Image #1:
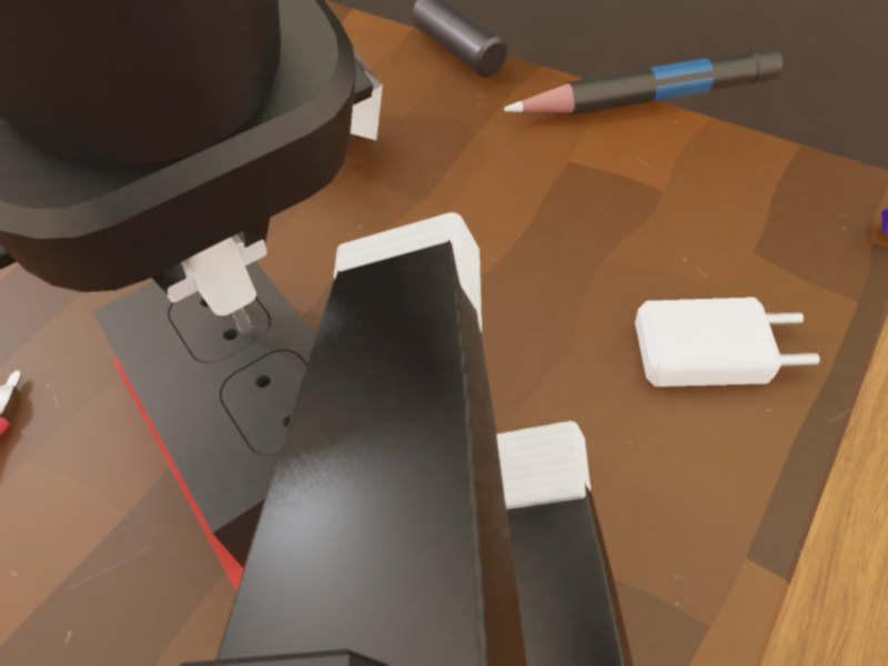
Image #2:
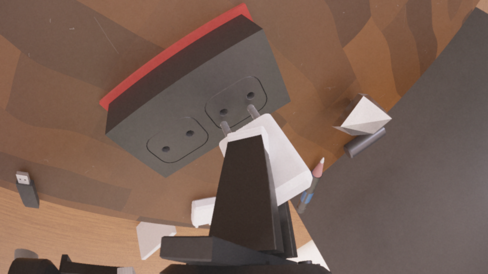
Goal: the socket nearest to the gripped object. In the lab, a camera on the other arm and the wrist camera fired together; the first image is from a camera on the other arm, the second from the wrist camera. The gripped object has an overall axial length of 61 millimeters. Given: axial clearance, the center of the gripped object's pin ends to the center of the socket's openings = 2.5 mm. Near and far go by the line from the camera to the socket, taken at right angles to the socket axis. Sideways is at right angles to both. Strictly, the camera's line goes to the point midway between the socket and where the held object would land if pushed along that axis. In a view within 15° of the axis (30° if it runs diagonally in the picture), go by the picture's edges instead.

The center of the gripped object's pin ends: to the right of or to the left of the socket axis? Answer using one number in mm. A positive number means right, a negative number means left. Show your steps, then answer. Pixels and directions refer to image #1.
Tip at x=234, y=312, socket at x=219, y=316
Gap along the axis ≈ 2.5 mm
Pushed straight in, it lands at x=236, y=316
Its miss has a component of 15.7 px right
Scale that way ≈ 2.95 px/mm
Offset = 15.7 / 2.95 = 5.3 mm
=> +5.3

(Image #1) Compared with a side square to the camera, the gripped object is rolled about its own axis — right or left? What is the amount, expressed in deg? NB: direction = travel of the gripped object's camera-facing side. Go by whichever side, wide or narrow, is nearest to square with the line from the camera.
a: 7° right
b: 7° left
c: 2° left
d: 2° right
a

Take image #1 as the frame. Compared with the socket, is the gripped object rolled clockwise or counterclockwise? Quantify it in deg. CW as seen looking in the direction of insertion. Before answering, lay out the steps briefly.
Across its tip, its midline runs from x=228, y=315 to x=239, y=309
Matched to the socket, that would run from x=228, y=315 to x=239, y=309
So it's rolled about 0°
=> 0°

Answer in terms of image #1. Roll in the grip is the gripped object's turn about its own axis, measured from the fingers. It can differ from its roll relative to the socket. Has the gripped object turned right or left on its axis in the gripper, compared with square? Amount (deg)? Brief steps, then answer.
Across its tip, its midline runs from x=228, y=315 to x=239, y=309
Square in the fingers, that would run from x=228, y=315 to x=239, y=309
So it's rolled about 0°
=> 0°

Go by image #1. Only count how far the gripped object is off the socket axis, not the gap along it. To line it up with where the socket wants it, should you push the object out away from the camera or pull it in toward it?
Push out
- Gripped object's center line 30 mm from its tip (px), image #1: x=205, y=252
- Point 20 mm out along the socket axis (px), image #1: x=199, y=279
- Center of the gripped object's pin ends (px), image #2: x=236, y=115
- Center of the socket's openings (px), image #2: x=237, y=104
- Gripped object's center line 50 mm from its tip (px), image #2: x=272, y=179
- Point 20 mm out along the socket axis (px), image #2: x=250, y=125
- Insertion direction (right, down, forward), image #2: [-0.36, -0.67, 0.65]
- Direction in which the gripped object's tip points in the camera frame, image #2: [-0.36, -0.67, 0.65]
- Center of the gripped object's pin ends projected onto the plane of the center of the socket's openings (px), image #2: x=235, y=112
